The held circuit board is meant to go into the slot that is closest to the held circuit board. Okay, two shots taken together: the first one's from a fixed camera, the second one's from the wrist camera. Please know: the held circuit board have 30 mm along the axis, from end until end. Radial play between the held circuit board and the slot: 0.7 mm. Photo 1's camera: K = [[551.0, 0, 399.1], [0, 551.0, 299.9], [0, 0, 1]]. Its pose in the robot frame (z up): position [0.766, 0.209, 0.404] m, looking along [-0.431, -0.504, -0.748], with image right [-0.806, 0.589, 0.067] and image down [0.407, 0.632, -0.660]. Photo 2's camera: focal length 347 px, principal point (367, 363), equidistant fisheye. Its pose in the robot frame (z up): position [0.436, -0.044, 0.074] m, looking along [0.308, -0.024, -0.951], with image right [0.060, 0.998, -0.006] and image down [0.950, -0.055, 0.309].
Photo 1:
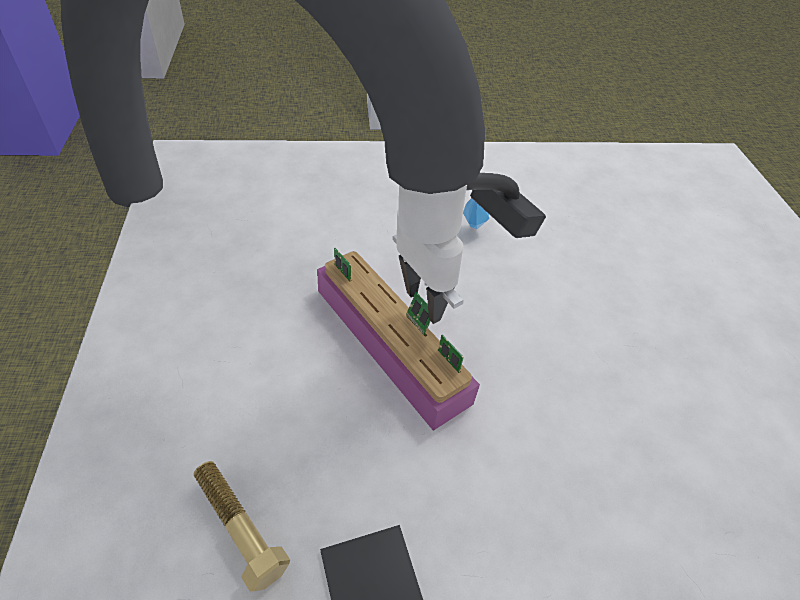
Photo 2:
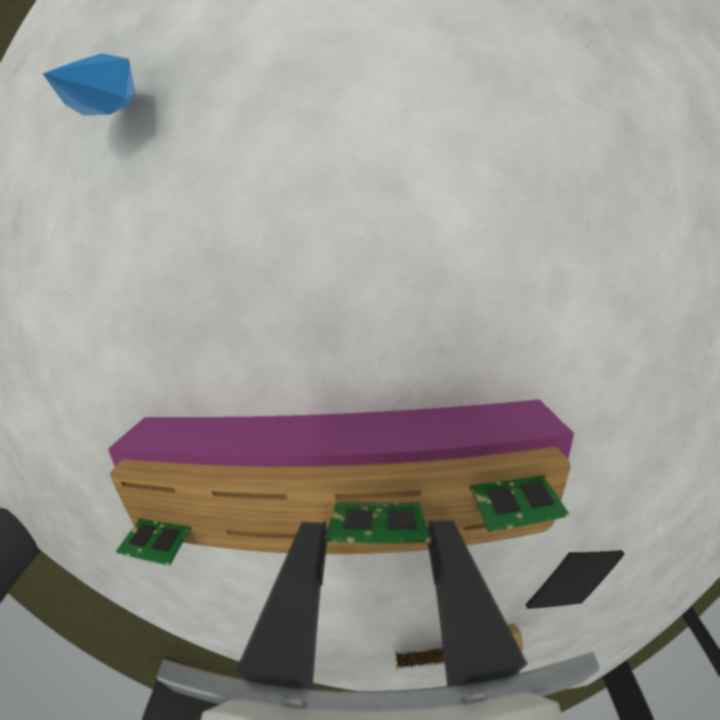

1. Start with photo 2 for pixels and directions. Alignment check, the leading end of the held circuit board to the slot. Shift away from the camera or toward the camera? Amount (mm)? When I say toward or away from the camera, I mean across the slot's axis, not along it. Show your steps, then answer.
Photo 2: leading end at (378, 504), slot at (378, 495)
Photo 1: leading end at (414, 324), slot at (416, 325)
Let g be the gap along the axis, d the offset away from photo 2's camera, and s the offset to the right in photo 2
s ≈ -0.2 mm
In photo 2 it looks 3.3 mm out along the axis: 0.64 g + 0.77 d = 3.3
In photo 1 it looks 0.6 mm out along the axis: 0.63 g - 0.52 d - 0.57 s = 0.6
Solving: g = 2.6 mm, d = 2.2 mm
Answer: Toward, 2.2 mm
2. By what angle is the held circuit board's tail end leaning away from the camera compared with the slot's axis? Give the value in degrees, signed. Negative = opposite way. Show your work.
If it were straight, the held circuit board would be seen about 41° from end-on
It's seen about 22° from end-on
Its tail end leans 41 - 22 = 19° toward the camera, so its leading end points away from the camera
Answer: -19
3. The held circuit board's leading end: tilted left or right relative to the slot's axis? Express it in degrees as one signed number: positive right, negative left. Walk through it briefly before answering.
Leading end at (378, 504)
30 mm back along its center line: (377, 541)
If it were straight, that would be at (379, 564)
The difference has a component of 1.5 px left
At about 3.32 px/mm, that's 1.5 / 3.32 = 0.5 mm
Its tail end leans asin(0.5 / 30) = 1° that way, so its leading end points right
Answer: 1
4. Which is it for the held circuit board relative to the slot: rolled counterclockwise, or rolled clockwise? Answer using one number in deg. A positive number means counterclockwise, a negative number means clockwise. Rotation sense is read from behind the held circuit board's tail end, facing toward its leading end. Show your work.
Across its leading end, its midline runs from (336, 502) to (419, 503)
Matched to the slot, that would run from (336, 505) to (419, 501)
So it's rolled about 3° clockwise
Answer: -3
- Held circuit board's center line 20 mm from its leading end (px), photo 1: (421, 309)
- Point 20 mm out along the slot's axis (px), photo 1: (418, 312)
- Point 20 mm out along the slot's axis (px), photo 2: (379, 532)
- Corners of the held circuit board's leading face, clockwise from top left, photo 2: (336, 501), (419, 501), (419, 505), (336, 504)
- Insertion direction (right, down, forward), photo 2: [0.01, -0.31, 0.95]
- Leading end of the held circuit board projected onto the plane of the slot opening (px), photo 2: (377, 499)
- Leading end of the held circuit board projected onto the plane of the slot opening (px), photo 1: (414, 326)
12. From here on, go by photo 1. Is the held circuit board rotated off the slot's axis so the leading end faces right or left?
Left
